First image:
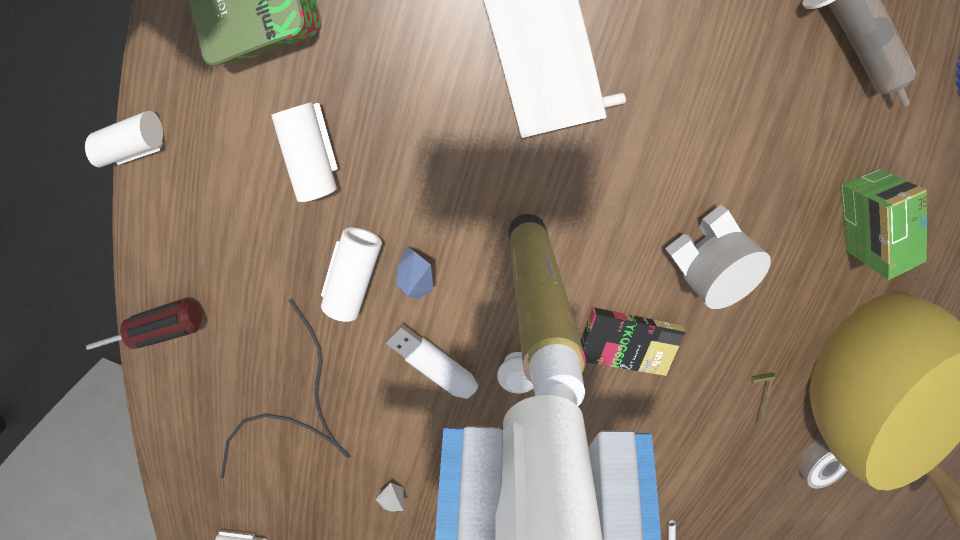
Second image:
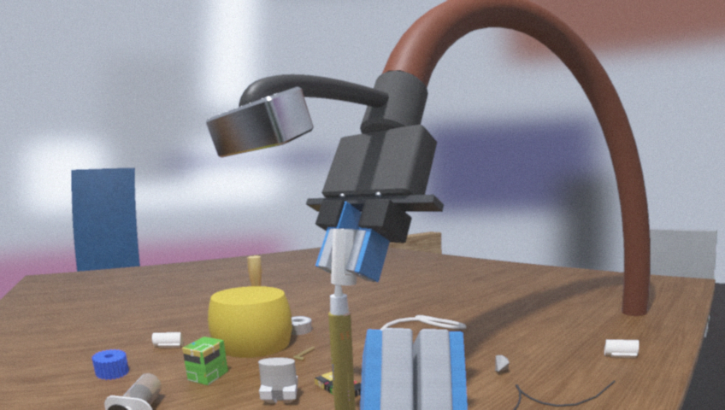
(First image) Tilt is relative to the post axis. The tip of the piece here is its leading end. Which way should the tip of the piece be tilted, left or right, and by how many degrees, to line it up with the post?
Left, 2.0 degrees
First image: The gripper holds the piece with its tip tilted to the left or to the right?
The tip is tilted to the right.
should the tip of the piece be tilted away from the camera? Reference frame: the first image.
yes
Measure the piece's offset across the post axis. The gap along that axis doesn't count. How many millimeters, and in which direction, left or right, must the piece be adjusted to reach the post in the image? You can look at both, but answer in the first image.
4.8 mm, right
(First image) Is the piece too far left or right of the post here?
left
